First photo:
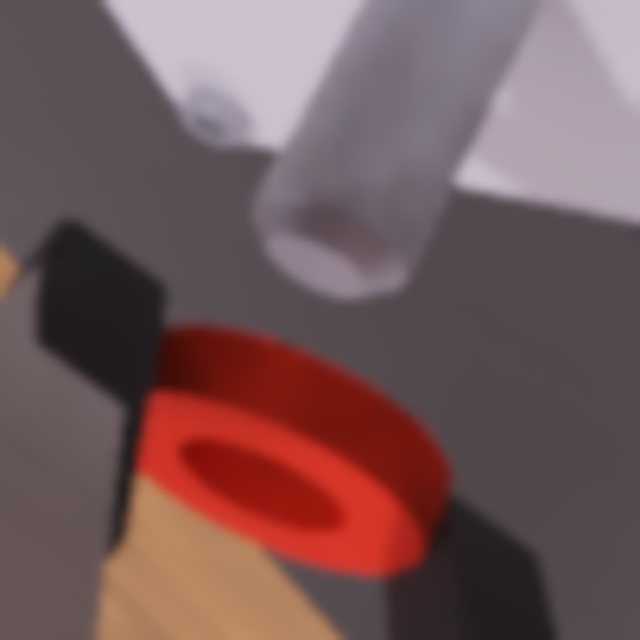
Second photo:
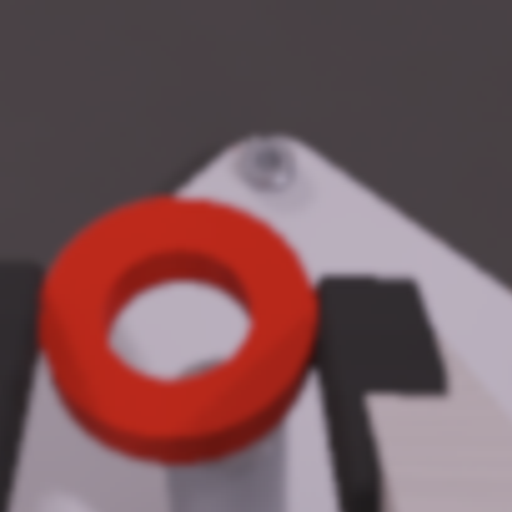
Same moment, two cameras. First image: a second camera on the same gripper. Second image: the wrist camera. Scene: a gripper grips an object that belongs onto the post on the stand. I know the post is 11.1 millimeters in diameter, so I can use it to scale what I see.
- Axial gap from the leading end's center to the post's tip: 9.8 mm
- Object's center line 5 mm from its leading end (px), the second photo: (176, 313)
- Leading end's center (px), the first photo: (294, 416)
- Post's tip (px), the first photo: (316, 266)
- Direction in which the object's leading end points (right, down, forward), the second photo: [0.06, 0.60, 0.79]
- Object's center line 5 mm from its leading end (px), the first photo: (262, 484)
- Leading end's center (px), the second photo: (181, 345)
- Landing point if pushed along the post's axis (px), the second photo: (187, 409)
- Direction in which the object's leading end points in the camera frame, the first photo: [0.39, -0.81, 0.45]
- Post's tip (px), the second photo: (222, 400)
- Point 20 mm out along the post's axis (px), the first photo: (177, 533)
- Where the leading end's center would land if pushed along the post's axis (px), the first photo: (359, 287)
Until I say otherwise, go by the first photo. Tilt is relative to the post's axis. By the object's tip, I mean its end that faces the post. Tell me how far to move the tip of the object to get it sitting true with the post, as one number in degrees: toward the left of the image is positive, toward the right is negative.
-2°
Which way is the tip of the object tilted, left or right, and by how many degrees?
Left, 2 degrees
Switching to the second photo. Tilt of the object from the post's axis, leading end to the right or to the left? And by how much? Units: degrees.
Right, 2 deg
